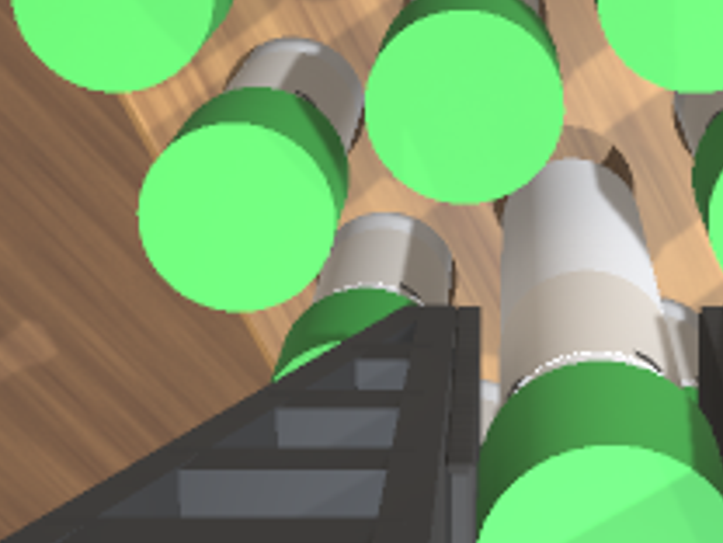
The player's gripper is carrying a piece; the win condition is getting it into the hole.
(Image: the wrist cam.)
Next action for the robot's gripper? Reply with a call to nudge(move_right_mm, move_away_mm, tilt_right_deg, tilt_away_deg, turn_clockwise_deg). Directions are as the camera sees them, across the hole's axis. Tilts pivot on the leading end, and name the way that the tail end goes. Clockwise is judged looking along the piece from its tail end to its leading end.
nudge(-0.4, 0.7, 0, 0, 0)

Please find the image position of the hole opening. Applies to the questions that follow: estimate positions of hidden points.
(563, 194)

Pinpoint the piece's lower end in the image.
(570, 222)

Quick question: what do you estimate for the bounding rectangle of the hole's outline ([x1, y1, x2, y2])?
[492, 125, 635, 262]

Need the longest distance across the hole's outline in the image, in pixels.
143

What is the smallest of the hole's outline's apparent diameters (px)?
136

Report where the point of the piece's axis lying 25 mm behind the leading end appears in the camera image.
(580, 305)

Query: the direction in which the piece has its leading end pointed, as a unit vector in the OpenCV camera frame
[0.00, -0.19, 0.98]

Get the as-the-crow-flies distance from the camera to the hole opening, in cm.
19.6 cm

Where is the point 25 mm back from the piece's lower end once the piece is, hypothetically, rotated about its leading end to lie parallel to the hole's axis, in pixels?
(580, 306)

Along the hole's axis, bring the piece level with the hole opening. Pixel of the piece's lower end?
(566, 188)
